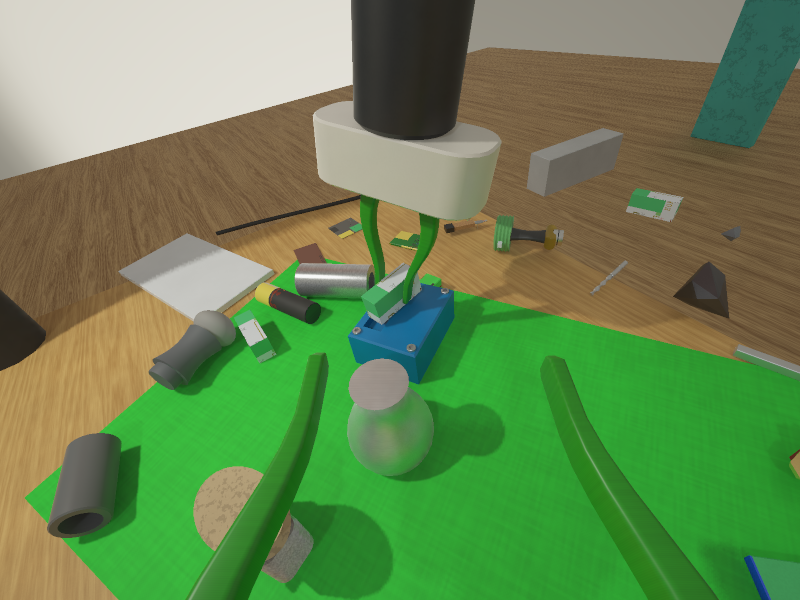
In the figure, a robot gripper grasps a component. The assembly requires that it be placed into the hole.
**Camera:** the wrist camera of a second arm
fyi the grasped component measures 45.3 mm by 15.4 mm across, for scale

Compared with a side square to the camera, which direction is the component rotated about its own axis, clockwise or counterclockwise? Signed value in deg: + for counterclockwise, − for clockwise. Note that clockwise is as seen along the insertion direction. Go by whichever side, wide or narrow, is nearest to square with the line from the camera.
32
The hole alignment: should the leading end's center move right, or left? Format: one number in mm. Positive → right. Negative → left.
-9
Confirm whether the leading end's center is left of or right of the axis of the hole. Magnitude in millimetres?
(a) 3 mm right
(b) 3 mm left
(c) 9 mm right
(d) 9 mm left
c
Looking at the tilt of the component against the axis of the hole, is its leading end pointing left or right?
right
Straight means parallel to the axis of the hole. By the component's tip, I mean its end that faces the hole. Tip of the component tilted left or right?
Right
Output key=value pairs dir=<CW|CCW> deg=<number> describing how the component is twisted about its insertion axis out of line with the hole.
dir=CW deg=19
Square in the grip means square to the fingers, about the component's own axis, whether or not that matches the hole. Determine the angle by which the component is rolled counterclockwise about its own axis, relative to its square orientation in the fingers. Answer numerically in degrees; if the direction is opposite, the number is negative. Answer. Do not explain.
-17
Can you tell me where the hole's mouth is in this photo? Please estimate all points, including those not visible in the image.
(385, 309)
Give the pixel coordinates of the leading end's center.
(395, 303)
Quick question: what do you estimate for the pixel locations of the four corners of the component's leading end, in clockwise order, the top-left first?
(369, 316), (408, 283), (421, 290), (381, 325)
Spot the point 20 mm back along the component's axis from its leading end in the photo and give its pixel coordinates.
(390, 284)
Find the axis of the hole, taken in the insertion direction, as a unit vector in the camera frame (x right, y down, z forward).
[0.12, 0.74, 0.67]
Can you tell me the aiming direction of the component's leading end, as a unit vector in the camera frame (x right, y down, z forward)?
[0.21, 0.70, 0.68]
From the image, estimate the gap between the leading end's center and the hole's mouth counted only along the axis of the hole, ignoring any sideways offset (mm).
5 mm
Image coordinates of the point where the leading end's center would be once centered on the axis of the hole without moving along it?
(385, 304)
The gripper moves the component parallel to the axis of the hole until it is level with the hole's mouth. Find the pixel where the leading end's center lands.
(396, 308)
